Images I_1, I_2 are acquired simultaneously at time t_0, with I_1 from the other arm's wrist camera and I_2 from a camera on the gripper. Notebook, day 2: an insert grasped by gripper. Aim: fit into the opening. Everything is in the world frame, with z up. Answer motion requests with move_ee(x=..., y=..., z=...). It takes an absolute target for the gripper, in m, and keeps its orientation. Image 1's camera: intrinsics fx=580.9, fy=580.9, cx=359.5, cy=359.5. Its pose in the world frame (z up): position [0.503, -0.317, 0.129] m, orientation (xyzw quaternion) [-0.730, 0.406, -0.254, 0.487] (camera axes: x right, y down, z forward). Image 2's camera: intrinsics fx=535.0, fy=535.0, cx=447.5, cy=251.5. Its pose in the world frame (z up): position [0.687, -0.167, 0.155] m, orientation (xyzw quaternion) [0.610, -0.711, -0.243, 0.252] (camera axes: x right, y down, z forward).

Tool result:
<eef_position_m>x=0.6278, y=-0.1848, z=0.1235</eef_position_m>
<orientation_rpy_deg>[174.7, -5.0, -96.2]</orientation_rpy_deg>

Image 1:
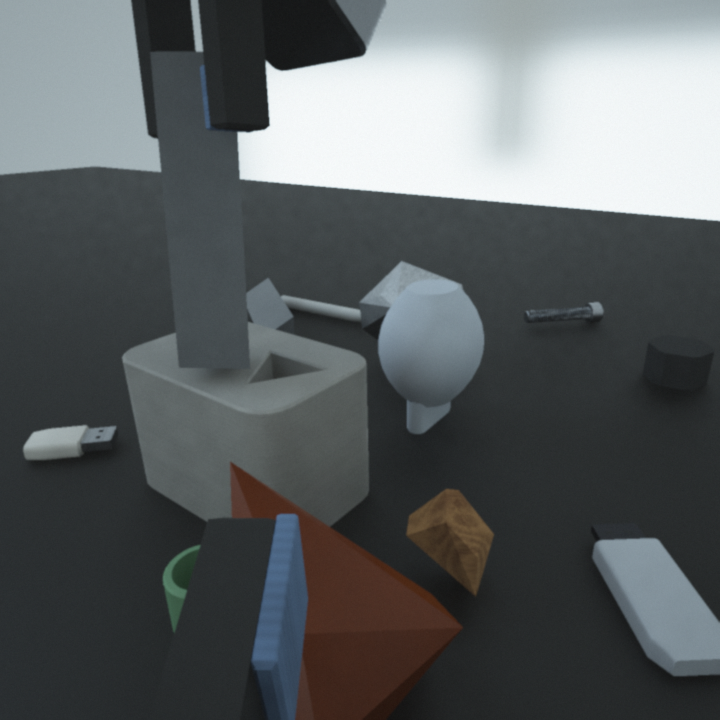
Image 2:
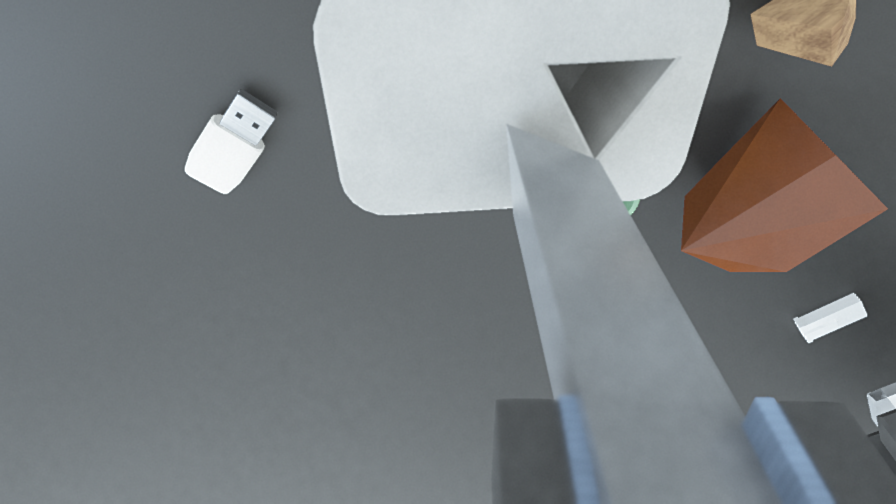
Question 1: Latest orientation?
[174.7, -5.0, -96.2]
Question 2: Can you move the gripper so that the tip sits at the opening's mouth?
move_ee(x=0.6403, y=-0.1996, z=0.1201)
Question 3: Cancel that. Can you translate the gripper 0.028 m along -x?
move_ee(x=0.5998, y=-0.1848, z=0.1235)
